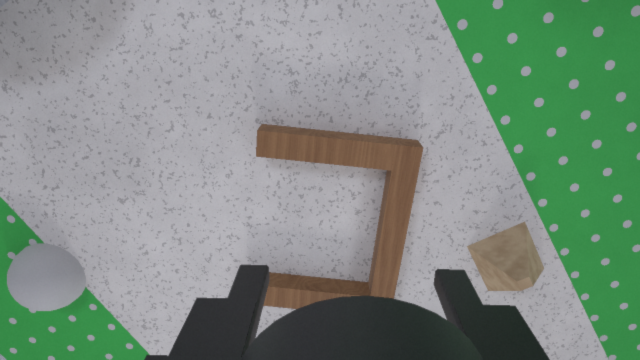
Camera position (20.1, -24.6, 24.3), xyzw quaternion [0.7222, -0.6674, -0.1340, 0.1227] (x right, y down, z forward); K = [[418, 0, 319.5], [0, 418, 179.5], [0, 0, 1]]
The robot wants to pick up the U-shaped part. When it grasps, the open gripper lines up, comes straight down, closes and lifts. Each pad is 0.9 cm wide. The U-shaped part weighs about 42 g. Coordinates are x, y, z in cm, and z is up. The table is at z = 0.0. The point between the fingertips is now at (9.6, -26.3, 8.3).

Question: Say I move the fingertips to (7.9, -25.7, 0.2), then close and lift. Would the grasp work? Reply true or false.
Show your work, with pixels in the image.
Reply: Open fingertips: (277, 222) and (391, 224)
Their height above the table: 0.2 cm
Way in: a finger hits the U-shaped part at (407, 230).
Answer: false

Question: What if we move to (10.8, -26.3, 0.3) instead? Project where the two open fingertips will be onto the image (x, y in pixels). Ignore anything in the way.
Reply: (288, 181) and (407, 183)

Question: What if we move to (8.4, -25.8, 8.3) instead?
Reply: (256, 292) and (416, 296)

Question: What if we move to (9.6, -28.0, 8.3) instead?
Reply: (307, 275) and (471, 278)

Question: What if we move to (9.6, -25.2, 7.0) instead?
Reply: (250, 254) and (403, 258)
